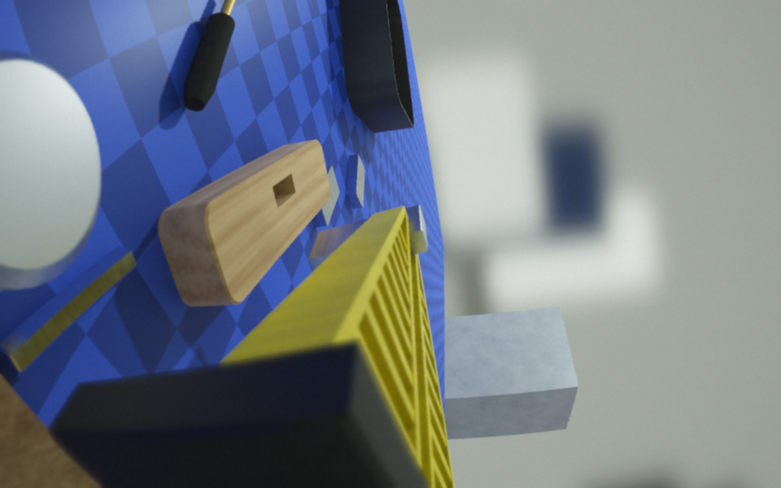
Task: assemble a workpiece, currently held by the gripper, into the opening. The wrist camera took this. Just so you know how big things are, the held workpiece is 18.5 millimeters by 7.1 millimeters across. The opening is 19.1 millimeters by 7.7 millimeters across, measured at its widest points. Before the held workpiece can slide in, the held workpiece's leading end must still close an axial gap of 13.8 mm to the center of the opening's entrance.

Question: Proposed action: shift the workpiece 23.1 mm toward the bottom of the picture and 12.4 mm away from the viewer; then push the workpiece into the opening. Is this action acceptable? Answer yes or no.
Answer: No. That move goes the wrong way. Tilt the workpiece's tail end 9° toward the bottom of the picture, pivoting on its tip. Turn it 6° clockwise, as seen from its tail end. Shift the workpiece 23.1 mm toward the top of the picture and 12.4 mm away from the viewer. Then slide it straight in.
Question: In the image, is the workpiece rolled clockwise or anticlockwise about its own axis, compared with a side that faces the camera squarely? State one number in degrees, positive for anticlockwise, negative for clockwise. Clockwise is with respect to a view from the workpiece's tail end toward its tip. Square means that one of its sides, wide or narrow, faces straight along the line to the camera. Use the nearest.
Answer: 26
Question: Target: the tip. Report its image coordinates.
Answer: (316, 254)
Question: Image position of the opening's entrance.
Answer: (284, 189)
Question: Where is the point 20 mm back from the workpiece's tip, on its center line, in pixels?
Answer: (375, 239)
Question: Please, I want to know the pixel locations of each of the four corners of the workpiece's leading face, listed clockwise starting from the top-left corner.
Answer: (317, 232), (325, 249), (315, 279), (307, 259)
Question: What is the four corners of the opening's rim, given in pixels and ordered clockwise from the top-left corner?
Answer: (272, 186), (291, 173), (295, 192), (277, 208)
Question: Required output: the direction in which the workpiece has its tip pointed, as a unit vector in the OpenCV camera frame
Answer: [-0.96, 0.24, 0.15]
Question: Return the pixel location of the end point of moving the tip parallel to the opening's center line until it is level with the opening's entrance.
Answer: (278, 258)
